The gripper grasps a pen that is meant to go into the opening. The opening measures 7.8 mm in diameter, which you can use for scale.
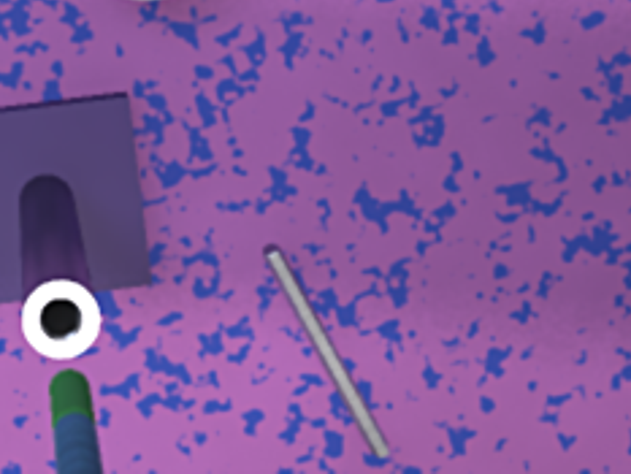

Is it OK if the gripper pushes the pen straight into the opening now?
Yes. It's lined up and straight, so push it straight in.
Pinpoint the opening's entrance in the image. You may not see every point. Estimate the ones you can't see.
[61, 319]
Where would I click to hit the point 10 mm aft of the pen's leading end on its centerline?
[75, 435]
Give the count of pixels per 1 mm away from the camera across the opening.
5.1
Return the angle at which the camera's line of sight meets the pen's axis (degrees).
39°
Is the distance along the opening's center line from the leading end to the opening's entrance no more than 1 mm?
No
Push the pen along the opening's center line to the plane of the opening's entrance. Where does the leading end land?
[61, 319]
